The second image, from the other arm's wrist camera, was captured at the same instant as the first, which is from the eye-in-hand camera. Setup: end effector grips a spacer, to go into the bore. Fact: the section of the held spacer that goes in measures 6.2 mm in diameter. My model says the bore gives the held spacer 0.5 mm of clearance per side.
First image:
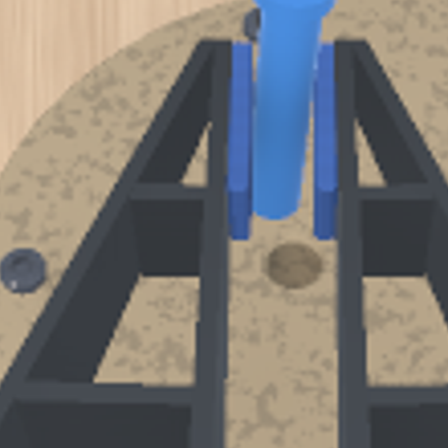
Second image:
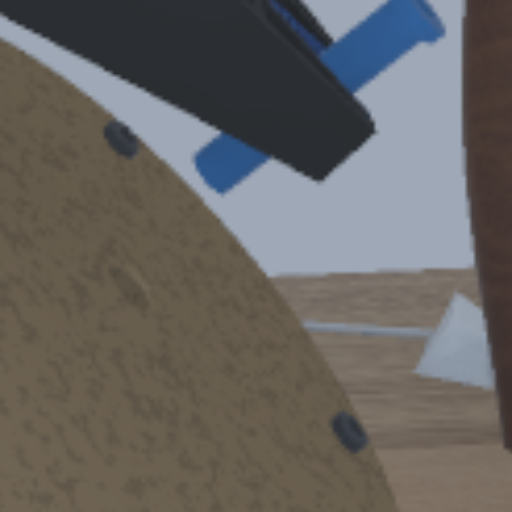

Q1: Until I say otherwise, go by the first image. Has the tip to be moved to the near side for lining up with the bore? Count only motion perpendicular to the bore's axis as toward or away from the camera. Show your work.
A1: The first image: tip at (273, 199), bore at (294, 261)
The second image: tip at (210, 173), bore at (132, 285)
Let g be the gap along the axis, d the offset away from the first image's camera, and s the offset to the right in the first image
s ≈ -2.6 mm
In the first image it looks 7.2 mm out along the axis: 0.57 g + 0.82 d + 0.01 s = 7.2
In the second image it looks 16.2 mm out along the axis: 0.92 g + 0.17 d - 0.36 s = 16.2
Solving: g = 17.2 mm, d = -3.1 mm
Answer: No
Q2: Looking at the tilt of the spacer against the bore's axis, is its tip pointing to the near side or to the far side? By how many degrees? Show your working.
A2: If it were straight, the spacer would be seen about 38° from end-on
It's seen about 40° from end-on
Its tail end leans 40 - 38 = 2° to the far side, so its tip points to the near side
Answer: 2° to the near side
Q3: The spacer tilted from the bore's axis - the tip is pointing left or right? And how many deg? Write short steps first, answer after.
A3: Tip at (273, 199)
20 mm back along its center line: (285, 77)
If it were straight, that would be at (274, 81)
The difference has a component of 11.4 px right
At about 9.6 px/mm, that's 11.4 / 9.6 = 1.2 mm
Its tail end leans asin(1.2 / 20) = 3° that way, so its tip points left
Answer: 3° left
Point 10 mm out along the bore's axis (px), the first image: (295, 214)
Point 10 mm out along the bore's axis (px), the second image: (188, 237)
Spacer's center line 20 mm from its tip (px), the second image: (334, 76)
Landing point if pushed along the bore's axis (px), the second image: (114, 259)
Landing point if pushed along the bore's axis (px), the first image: (272, 282)
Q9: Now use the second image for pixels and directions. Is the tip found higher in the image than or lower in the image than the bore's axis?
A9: Higher
